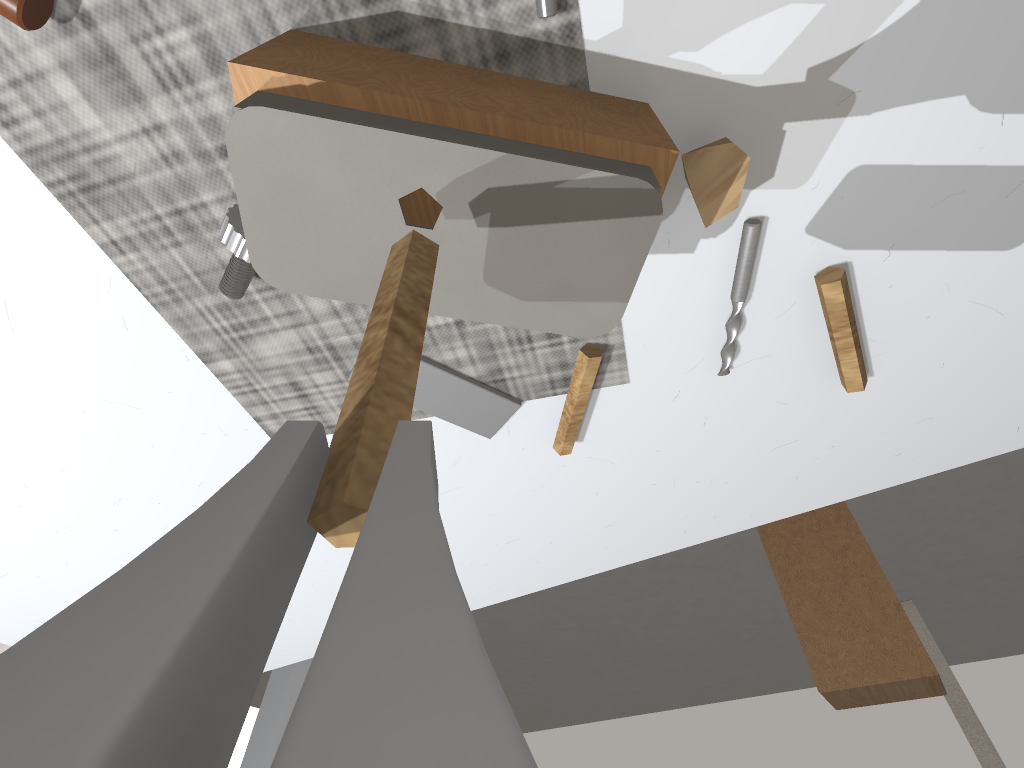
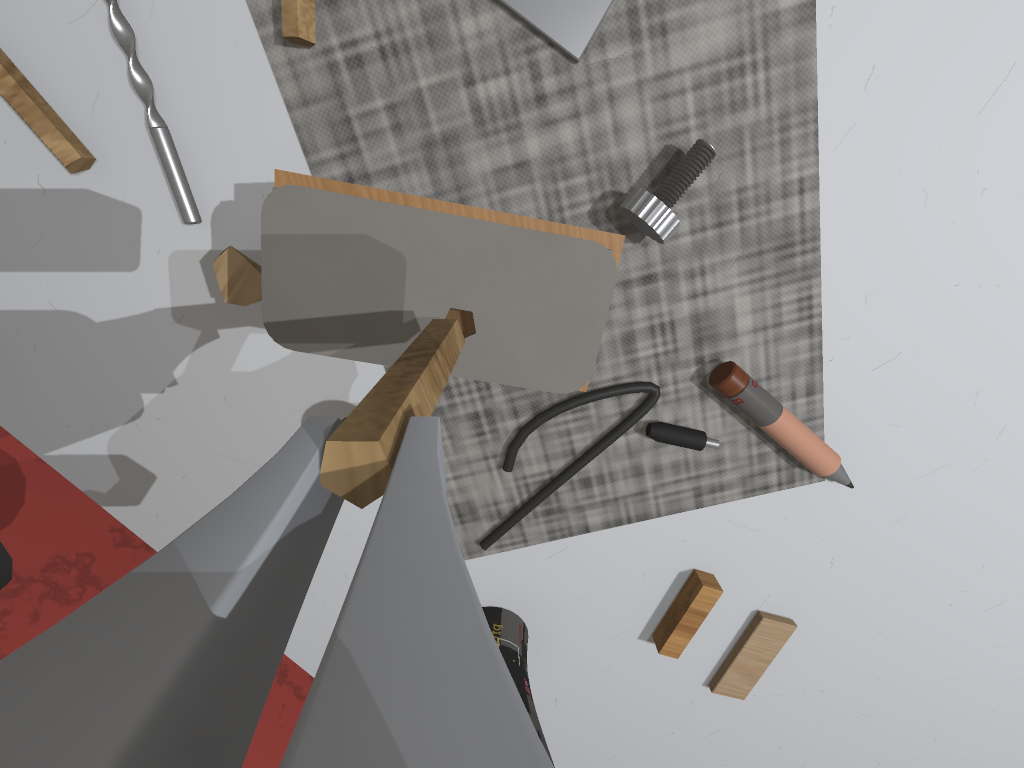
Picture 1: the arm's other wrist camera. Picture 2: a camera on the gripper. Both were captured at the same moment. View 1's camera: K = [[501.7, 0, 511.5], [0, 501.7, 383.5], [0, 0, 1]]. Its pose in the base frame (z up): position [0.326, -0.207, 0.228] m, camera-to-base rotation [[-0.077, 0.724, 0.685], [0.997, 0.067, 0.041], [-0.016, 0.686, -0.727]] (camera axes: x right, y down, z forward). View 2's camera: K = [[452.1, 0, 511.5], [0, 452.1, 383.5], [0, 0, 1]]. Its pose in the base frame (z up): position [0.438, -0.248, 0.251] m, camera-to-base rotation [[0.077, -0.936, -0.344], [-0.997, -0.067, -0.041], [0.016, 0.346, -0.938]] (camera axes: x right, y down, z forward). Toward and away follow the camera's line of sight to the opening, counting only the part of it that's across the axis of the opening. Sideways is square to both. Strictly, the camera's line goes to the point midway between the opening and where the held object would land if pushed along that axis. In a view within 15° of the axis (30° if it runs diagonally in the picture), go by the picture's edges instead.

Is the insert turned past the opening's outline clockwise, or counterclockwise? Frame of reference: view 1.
counterclockwise
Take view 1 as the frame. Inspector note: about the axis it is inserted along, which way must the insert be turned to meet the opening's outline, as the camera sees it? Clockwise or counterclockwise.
clockwise
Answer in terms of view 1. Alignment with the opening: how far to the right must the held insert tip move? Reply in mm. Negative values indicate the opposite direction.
-3
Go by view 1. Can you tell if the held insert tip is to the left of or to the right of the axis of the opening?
right
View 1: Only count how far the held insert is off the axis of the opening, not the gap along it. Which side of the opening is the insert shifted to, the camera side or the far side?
The far side, 1 mm.
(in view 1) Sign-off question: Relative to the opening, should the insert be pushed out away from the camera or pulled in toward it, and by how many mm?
In toward the camera, 1 mm
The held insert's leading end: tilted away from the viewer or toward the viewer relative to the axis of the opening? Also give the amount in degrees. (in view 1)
1 degree away
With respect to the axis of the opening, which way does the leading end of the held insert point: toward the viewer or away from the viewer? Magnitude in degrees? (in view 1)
1 degree away
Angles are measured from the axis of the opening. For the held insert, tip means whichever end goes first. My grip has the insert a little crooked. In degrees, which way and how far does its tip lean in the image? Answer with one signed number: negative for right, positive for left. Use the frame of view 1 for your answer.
2°
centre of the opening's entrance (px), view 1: [420, 210]
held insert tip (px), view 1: [416, 252]
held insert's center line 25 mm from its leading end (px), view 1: [405, 302]
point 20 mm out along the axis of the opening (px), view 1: [410, 240]
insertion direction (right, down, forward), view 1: [0.02, -0.69, 0.73]
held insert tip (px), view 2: [445, 335]
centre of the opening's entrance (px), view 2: [459, 324]
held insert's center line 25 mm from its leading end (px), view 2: [431, 357]
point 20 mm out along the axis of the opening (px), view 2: [454, 337]
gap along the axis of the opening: 24 mm
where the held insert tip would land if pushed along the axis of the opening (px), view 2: [453, 320]
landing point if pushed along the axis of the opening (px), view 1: [428, 215]
